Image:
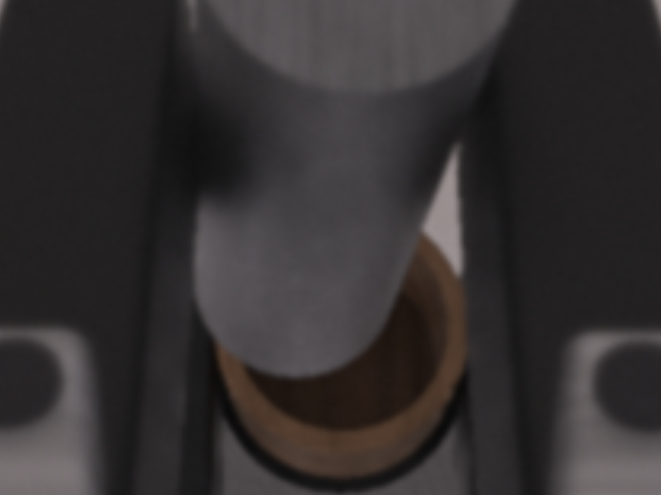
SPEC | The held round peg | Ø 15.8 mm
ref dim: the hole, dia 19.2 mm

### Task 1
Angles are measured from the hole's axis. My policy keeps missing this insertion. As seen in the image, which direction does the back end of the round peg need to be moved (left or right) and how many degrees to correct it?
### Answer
Left, 4 degrees
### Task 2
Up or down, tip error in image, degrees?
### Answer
Down 3°
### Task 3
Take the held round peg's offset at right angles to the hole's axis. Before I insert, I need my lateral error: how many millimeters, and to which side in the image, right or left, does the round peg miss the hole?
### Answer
4 mm, left
